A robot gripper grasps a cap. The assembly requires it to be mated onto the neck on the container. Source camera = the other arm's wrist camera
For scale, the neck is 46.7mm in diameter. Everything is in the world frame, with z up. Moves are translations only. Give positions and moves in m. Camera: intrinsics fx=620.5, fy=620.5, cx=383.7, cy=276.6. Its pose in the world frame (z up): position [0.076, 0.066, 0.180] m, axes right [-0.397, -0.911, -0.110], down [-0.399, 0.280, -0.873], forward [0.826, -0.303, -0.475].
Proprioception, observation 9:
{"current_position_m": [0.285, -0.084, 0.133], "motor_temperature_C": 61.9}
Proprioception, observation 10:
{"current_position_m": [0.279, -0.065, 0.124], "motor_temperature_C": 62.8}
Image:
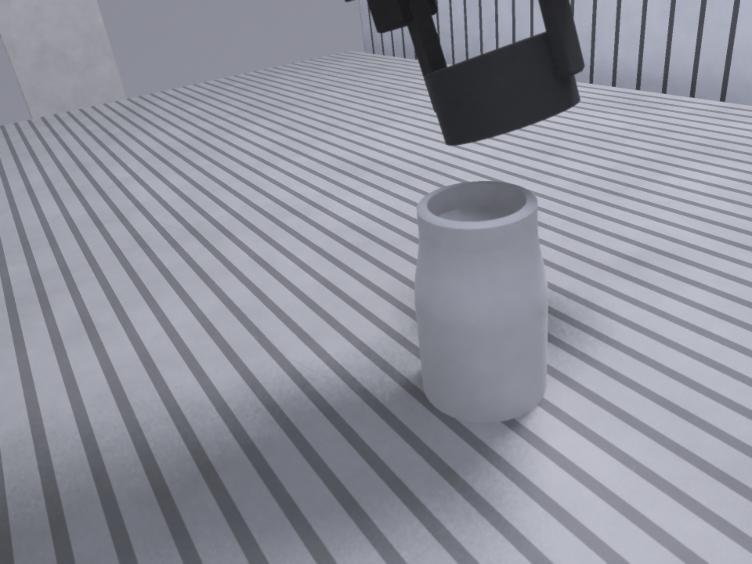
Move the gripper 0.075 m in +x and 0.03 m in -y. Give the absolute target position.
[0.354, -0.095, 0.124]
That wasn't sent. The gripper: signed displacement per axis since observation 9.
[-0.006, 0.019, -0.009]
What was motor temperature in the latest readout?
62.8 C
